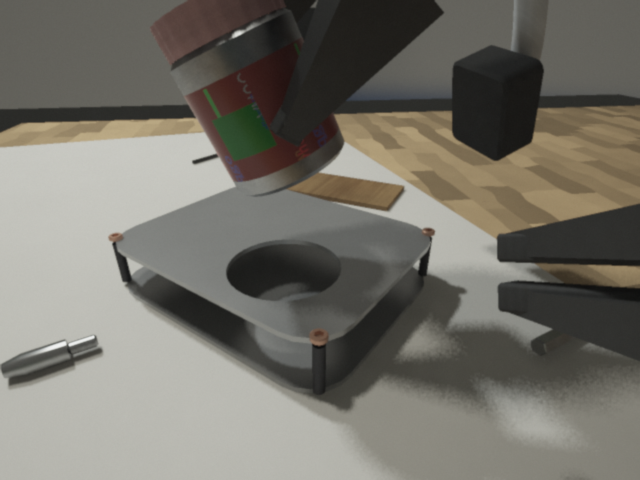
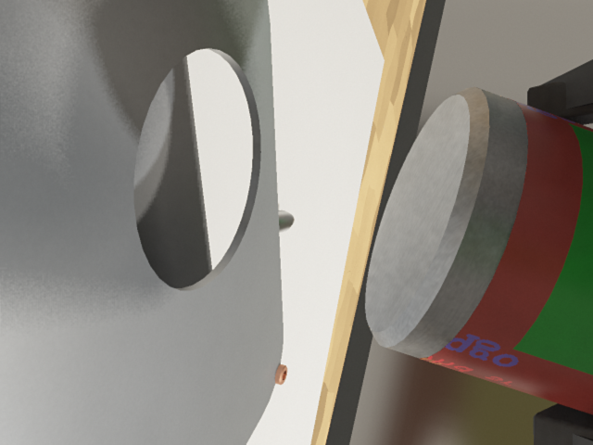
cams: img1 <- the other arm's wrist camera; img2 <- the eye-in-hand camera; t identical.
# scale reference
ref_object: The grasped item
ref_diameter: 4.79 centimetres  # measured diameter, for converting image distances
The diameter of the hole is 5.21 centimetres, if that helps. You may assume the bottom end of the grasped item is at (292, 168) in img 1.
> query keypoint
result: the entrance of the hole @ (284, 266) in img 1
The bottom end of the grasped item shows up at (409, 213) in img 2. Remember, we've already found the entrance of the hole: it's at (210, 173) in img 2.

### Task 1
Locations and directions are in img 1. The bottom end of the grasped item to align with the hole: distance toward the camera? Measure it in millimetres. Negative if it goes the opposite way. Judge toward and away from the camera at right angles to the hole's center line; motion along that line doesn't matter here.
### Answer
4.2

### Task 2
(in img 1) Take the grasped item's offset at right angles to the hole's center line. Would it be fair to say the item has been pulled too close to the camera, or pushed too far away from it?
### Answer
pushed

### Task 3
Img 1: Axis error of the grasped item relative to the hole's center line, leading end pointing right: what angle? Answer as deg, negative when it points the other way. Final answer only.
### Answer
24

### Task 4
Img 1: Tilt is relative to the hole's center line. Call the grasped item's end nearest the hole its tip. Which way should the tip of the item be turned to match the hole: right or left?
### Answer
Left
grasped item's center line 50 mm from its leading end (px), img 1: (232, 45)
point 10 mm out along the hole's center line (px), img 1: (283, 247)
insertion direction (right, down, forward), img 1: [0.00, 0.88, 0.47]
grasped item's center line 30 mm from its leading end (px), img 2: (562, 265)
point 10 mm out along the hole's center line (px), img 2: (251, 179)
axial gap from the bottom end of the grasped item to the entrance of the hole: 44.9 mm
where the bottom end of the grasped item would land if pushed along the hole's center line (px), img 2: (193, 180)
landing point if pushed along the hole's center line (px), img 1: (295, 261)
